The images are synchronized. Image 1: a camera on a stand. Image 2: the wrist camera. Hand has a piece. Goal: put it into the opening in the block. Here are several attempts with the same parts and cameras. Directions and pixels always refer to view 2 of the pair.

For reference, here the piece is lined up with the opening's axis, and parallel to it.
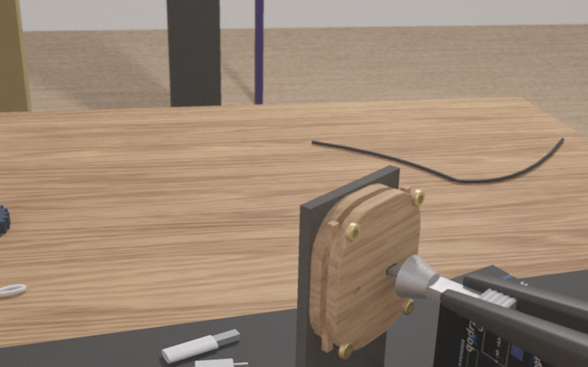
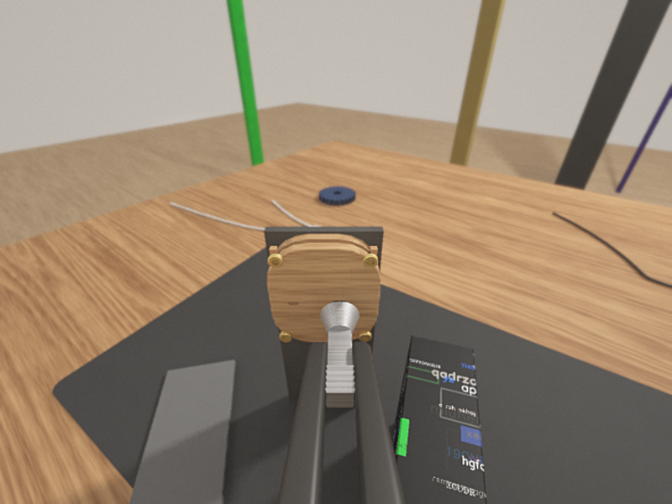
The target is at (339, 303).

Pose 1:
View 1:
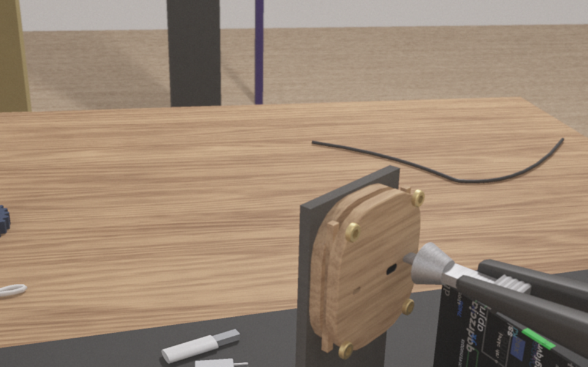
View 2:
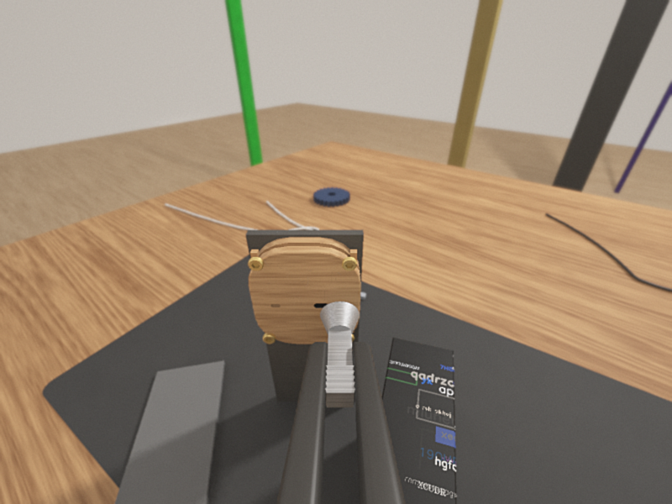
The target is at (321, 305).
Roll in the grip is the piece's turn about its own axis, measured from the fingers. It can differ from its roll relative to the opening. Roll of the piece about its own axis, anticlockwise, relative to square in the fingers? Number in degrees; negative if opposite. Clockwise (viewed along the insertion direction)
0.0

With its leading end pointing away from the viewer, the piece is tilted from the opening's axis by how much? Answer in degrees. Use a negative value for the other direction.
0.0

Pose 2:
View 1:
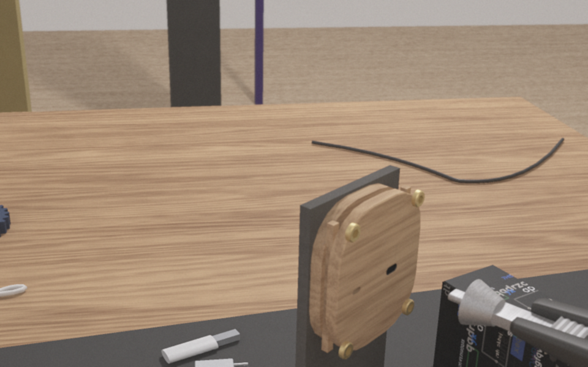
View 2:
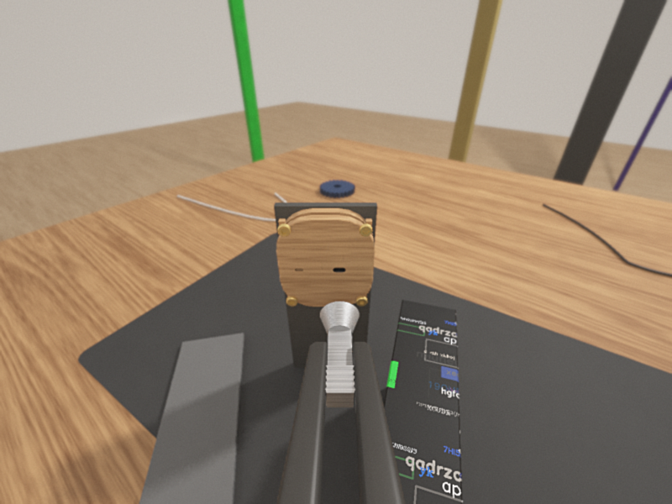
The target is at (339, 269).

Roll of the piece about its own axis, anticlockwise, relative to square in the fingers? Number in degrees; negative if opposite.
0.0

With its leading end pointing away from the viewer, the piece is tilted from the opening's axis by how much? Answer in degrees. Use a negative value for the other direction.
0.1

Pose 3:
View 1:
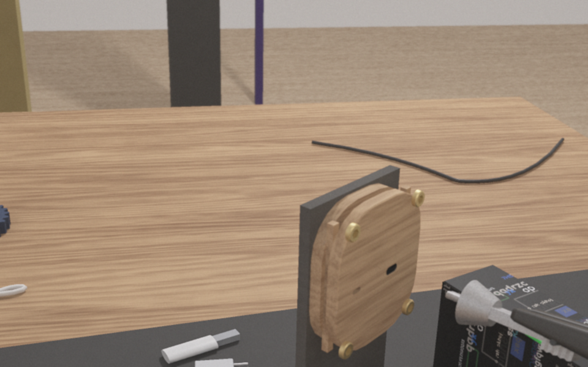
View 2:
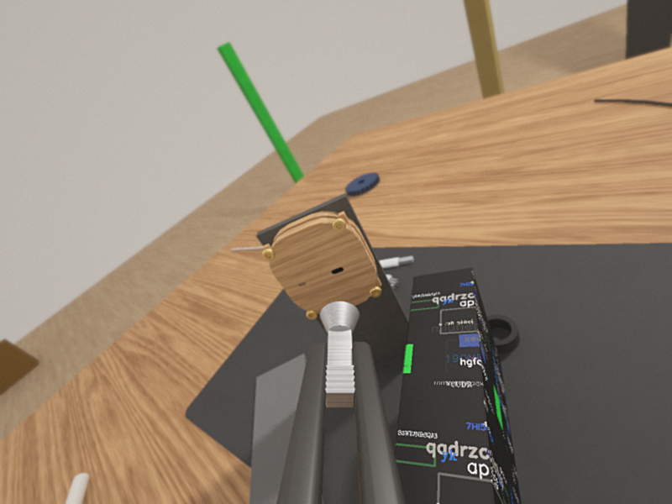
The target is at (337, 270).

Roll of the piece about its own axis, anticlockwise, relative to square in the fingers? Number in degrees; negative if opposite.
0.0

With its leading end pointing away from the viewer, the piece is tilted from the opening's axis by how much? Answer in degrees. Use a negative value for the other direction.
0.0
